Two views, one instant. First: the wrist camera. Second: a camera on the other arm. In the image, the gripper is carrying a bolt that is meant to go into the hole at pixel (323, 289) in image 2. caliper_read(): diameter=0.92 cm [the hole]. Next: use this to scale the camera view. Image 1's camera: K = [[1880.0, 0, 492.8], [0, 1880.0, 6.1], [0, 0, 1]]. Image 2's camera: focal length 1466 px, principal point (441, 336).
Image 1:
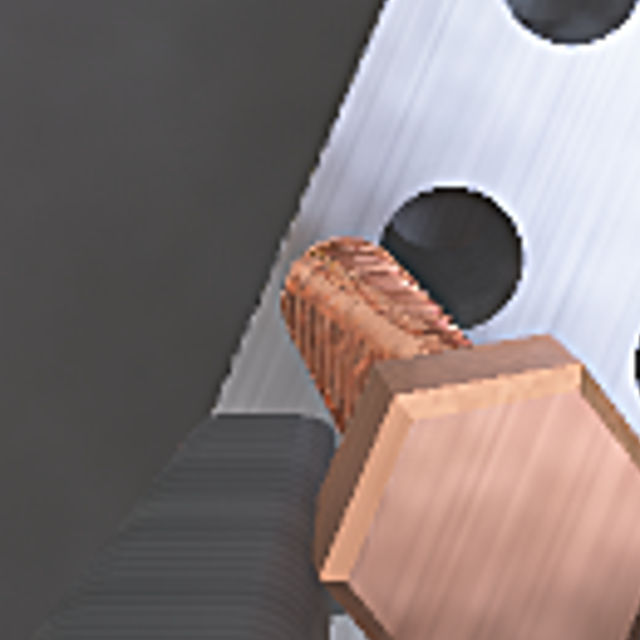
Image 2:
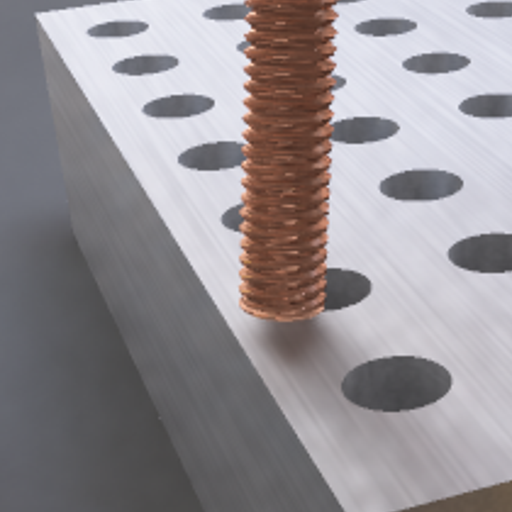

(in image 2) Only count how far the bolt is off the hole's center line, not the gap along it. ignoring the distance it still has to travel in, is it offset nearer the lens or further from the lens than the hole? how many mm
nearer the lens, 6 mm
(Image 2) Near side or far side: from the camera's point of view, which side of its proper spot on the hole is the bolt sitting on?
Near side
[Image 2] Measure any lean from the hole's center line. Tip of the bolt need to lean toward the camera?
No
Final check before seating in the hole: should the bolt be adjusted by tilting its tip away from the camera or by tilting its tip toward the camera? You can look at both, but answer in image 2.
It should be adjusted by tilting its tip 6° away from the camera.
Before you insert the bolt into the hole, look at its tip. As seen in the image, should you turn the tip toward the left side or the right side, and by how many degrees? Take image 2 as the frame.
The right side, 7 degrees
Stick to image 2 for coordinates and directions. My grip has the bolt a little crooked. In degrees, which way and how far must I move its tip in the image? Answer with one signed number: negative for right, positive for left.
-7°
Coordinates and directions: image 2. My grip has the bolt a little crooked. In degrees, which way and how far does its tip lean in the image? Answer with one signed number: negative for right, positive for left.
7°
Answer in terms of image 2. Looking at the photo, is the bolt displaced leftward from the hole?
Yes
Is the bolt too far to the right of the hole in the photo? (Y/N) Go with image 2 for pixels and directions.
N
